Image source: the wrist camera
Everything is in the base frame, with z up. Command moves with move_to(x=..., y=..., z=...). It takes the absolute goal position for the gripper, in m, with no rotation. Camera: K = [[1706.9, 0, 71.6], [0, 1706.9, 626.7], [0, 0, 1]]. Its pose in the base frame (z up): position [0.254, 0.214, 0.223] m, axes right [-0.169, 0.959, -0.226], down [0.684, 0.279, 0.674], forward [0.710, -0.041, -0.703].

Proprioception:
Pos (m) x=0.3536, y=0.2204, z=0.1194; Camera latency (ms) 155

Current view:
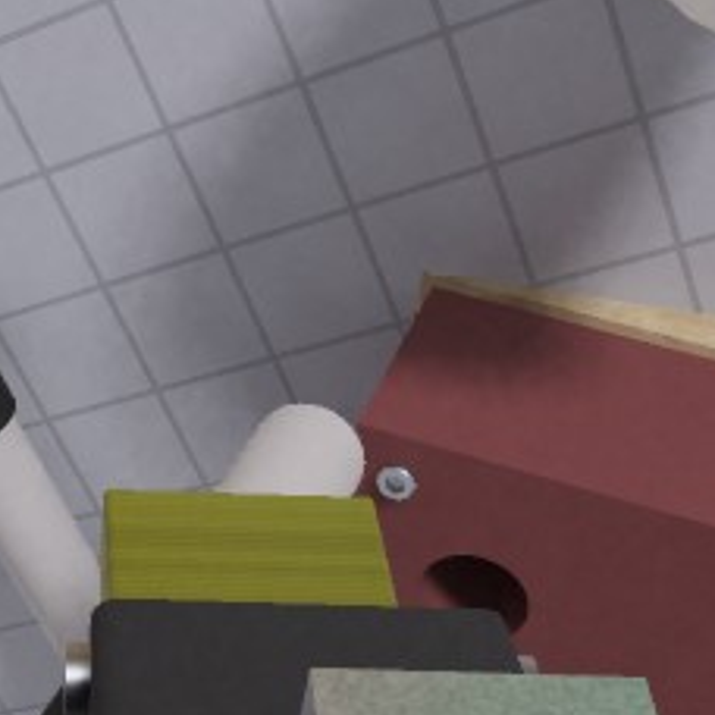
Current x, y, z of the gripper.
x=0.3536, y=0.2204, z=0.1194
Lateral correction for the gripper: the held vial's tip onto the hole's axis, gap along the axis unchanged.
move_to(x=0.3742, y=0.2412, z=0.1229)
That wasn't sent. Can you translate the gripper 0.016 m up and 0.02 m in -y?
move_to(x=0.3536, y=0.2004, z=0.1354)
